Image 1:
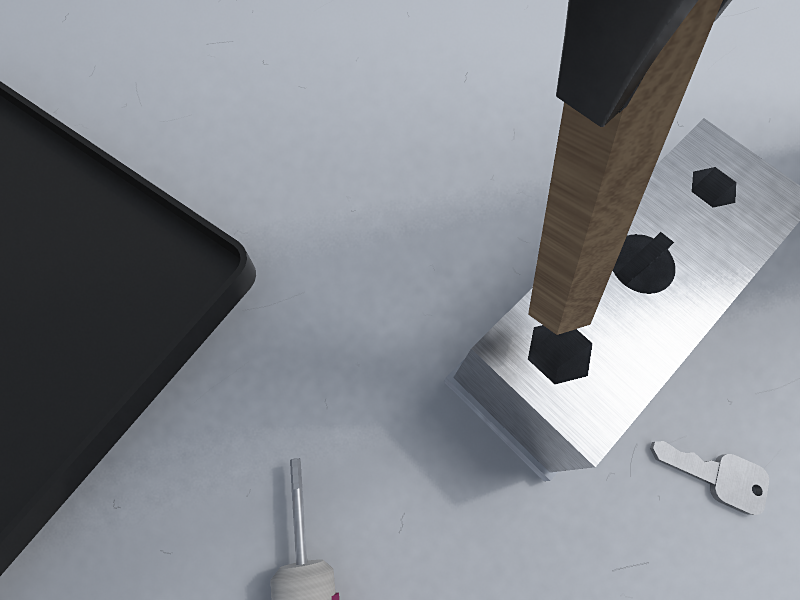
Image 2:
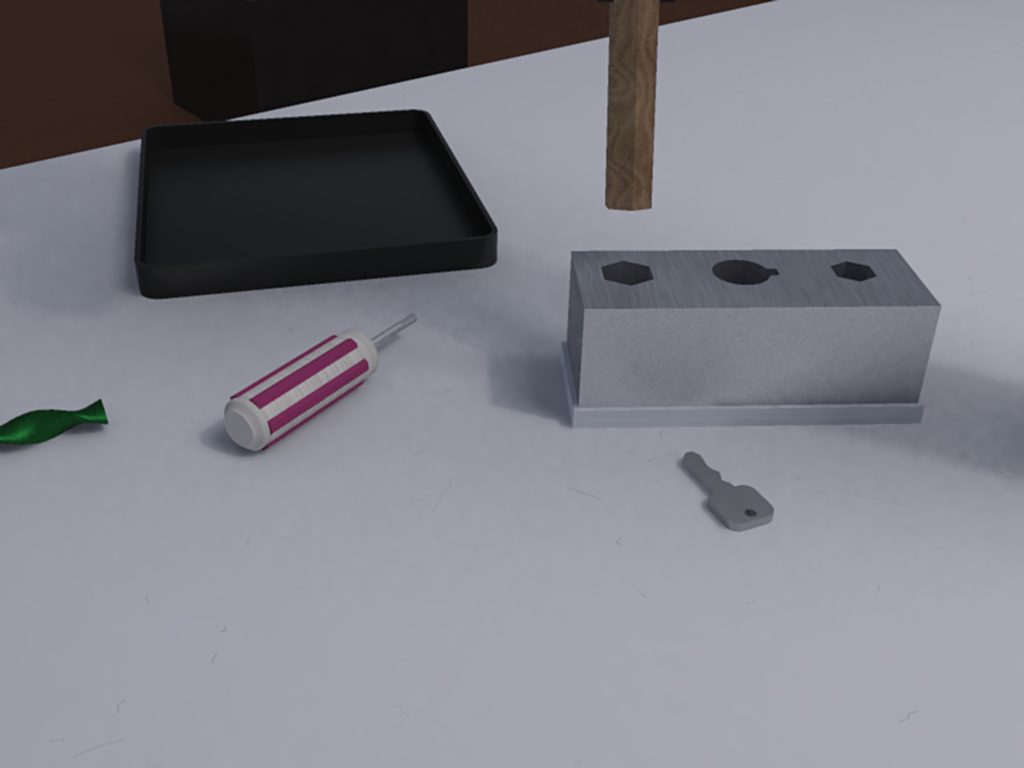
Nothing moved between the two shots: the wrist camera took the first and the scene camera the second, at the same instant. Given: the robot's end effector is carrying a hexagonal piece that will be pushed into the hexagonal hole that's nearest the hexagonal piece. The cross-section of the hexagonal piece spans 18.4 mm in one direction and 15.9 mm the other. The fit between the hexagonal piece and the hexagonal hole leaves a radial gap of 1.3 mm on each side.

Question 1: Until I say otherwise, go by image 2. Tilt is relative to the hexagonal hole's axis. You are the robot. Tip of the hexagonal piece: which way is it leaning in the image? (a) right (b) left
a
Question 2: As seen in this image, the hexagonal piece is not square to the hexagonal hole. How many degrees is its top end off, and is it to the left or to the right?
2.7 degrees, to the left
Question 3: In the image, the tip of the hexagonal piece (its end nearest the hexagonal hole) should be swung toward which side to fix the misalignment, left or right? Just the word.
left
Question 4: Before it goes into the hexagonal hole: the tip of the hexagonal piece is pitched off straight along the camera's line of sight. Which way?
Toward the lens
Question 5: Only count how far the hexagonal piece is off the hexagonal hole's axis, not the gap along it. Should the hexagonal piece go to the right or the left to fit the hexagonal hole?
It should go to the right.
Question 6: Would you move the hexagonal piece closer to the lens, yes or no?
Yes
